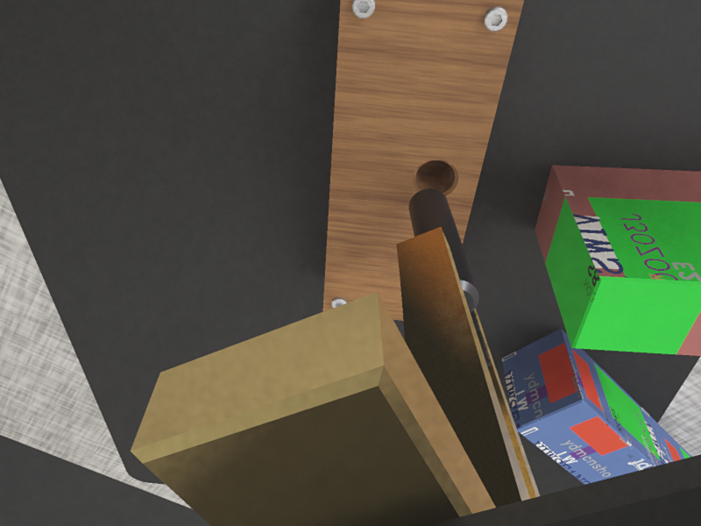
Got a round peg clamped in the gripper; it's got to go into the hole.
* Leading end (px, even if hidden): [427, 203]
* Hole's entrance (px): [435, 179]
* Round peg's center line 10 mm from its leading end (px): [432, 221]
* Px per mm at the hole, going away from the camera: 3.1
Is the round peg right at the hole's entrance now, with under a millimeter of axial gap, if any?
No
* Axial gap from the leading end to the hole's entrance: 0.73 cm
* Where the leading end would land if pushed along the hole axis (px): [426, 190]
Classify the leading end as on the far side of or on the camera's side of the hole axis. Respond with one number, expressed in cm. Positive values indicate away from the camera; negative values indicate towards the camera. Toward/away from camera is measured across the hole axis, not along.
0.33
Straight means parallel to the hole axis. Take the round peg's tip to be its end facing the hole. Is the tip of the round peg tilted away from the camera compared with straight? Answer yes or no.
yes
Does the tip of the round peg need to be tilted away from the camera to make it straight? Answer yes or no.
no
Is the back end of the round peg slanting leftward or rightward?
It slants rightward.
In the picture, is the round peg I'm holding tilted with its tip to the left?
Yes
